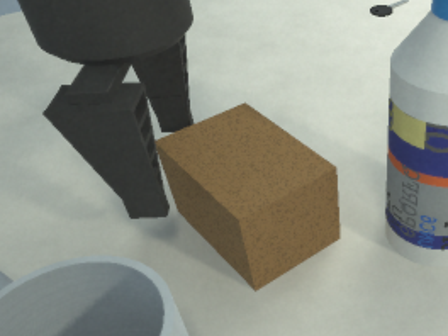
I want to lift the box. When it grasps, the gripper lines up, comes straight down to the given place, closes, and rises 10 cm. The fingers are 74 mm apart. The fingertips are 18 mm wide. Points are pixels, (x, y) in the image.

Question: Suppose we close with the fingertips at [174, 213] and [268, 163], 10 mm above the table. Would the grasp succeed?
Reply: Yes.
